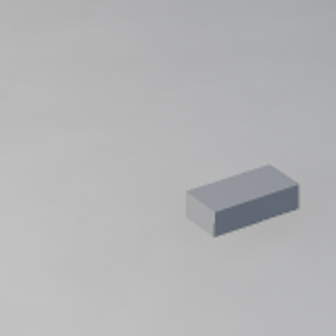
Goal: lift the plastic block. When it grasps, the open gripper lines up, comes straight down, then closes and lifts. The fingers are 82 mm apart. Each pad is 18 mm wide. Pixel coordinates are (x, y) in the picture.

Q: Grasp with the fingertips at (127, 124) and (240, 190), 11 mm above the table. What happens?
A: A finger hits the plastic block on the way in.
